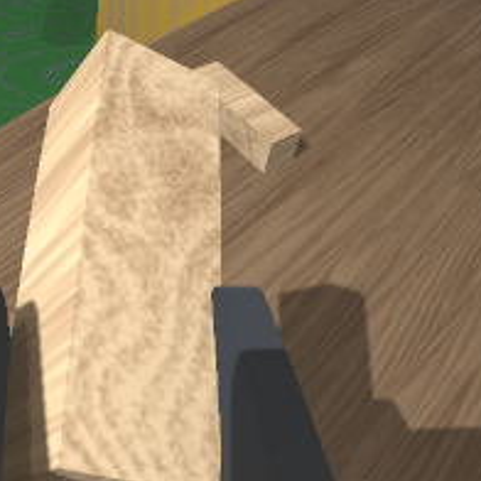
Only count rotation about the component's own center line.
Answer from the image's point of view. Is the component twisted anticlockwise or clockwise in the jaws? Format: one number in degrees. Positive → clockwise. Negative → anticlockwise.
29
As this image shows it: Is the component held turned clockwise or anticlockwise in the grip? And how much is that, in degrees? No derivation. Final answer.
Clockwise, 29°
